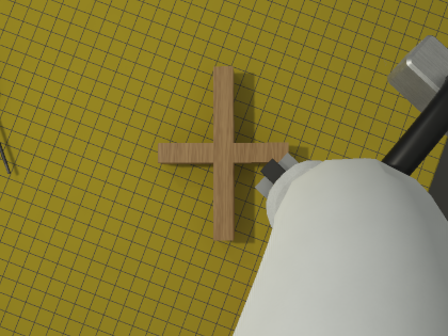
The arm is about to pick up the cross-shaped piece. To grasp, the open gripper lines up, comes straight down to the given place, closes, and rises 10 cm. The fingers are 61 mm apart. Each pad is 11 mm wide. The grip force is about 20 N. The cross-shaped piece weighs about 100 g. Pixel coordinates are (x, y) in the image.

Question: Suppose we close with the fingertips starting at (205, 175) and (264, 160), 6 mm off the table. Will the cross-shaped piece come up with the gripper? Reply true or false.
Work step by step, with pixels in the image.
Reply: Way in: a finger hits the cross-shaped piece at (264, 153).
Answer: false
